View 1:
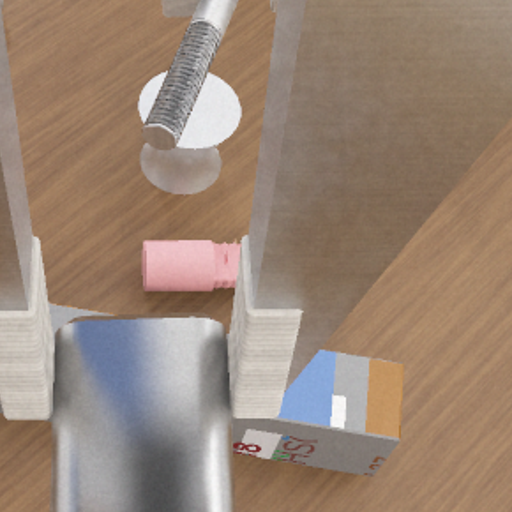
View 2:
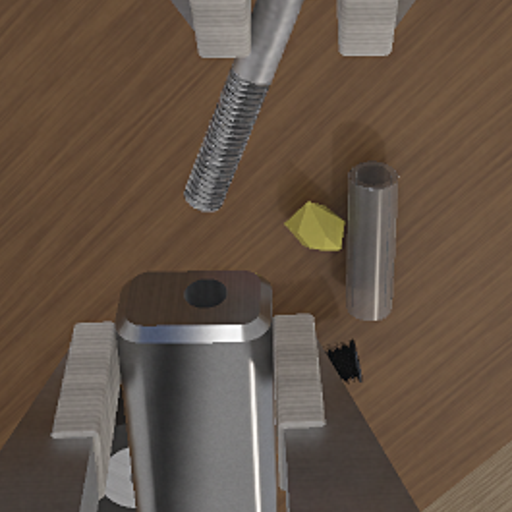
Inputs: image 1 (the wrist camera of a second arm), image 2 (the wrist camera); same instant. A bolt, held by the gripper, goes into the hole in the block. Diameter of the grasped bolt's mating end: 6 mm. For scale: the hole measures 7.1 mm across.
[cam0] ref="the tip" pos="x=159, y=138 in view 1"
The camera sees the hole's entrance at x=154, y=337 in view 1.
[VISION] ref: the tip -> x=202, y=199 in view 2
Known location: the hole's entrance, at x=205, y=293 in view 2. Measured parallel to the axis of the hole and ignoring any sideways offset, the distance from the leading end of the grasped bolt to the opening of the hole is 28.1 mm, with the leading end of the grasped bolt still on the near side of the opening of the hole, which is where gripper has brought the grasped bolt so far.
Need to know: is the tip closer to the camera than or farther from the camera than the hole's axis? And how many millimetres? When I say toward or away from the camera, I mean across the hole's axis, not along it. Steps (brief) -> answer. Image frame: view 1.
View 1: tip at x=159, y=138, hole at x=154, y=337
View 2: tip at x=202, y=199, hole at x=205, y=293
Let g be the gap along the axis, d the offset away from view 1's camera, and s the offset to the right in view 1
s ≈ 1.4 mm
In view 1 it looks 30.4 mm out along the axis: 0.89 g - 0.46 d = 30.4
In view 2 it looks 13.1 mm out along the axis: 0.75 g + 0.66 d - 0.05 s = 13.1
Solving: g = 28.0 mm, d = -11.9 mm
Answer: 11.9 mm closer
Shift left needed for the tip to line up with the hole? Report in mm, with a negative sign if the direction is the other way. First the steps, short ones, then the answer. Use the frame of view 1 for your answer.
Tip at x=159, y=138, hole at x=154, y=337
Gap along the axis ≈ 28.1 mm
Pushed straight in, it lands at x=162, y=298
Its miss has a component of 9.4 px right
Scale that way ≈ 6.8 px/mm
Offset = 9.4 / 6.8 = 1.4 mm
Answer: 1.4
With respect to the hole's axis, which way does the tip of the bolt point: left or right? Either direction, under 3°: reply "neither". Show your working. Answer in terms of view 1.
Tip at x=159, y=138
20 mm back along its center line: x=200, y=44
If it were straight, that would be at x=156, y=38
The difference has a component of 43.2 px right
At about 6.21 px/mm, that's 43.2 / 6.21 = 7.0 mm
Its tail end leans asin(7.0 / 20) = 20° that way, so its tip points left
Answer: Left
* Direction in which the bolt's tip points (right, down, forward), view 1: [-0.34, 0.86, -0.39]
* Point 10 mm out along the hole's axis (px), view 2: x=202, y=245
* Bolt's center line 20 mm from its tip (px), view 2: x=246, y=85
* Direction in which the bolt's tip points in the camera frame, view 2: [-0.33, 0.84, 0.43]
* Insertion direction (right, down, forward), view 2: [0.02, 0.88, 0.47]
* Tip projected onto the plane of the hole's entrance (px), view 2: x=211, y=345
